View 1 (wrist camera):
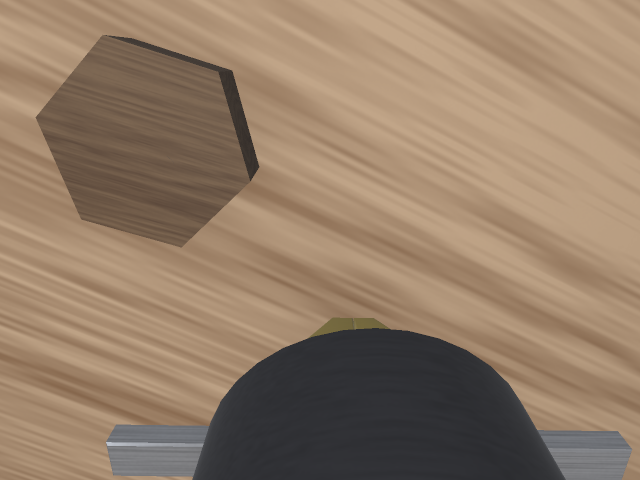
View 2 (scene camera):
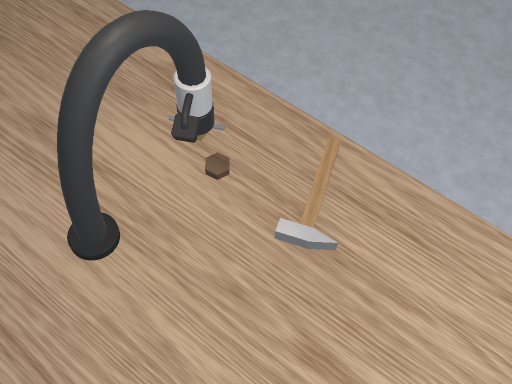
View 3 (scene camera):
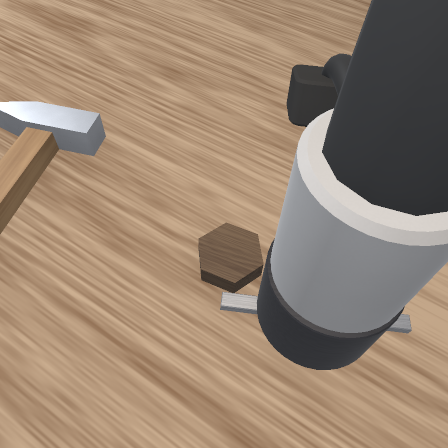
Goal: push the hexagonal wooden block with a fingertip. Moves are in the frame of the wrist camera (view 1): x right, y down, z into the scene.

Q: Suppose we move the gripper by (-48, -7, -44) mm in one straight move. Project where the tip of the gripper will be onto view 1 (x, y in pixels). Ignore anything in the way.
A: (158, 331)

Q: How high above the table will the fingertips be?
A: 43 mm

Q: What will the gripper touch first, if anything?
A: Nothing

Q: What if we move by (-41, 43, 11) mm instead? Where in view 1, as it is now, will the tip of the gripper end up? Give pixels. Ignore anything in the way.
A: (233, 442)
